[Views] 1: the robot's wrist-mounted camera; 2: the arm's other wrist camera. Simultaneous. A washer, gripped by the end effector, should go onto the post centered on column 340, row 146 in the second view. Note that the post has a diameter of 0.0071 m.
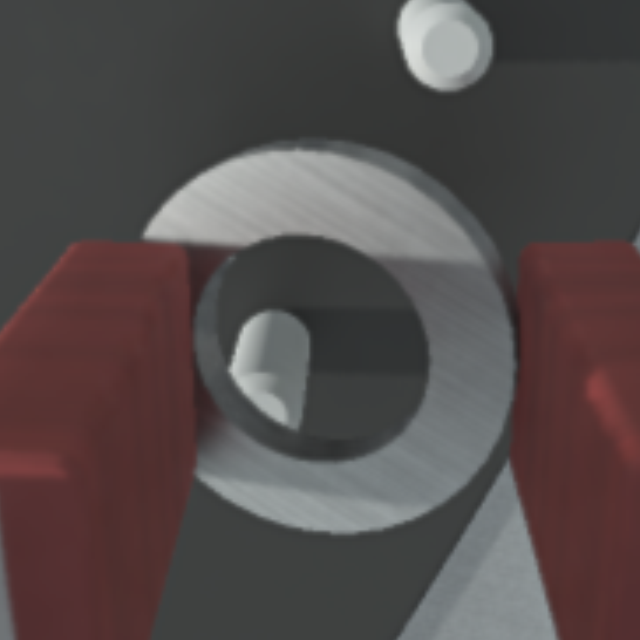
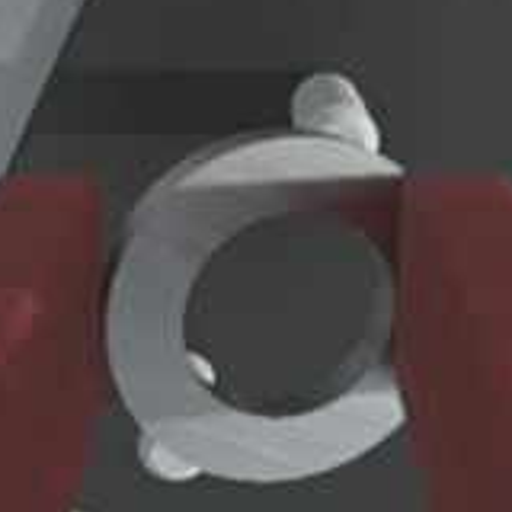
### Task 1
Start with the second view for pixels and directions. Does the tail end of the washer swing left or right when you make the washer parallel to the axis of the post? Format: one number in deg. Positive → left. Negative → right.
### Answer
15
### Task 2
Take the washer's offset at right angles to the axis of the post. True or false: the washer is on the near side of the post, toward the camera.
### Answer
False
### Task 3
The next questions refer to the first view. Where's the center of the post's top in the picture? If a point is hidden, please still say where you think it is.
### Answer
[260, 416]
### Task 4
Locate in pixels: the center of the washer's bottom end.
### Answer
[325, 332]
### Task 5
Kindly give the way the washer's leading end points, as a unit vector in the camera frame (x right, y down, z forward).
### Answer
[0.27, -0.21, 0.94]
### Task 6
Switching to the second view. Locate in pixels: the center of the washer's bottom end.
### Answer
[275, 301]
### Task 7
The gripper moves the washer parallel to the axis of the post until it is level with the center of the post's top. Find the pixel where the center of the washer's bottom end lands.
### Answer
[272, 263]
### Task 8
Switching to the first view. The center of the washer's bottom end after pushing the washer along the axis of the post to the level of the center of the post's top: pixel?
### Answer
[329, 293]
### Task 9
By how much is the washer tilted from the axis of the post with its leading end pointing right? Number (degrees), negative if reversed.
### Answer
15
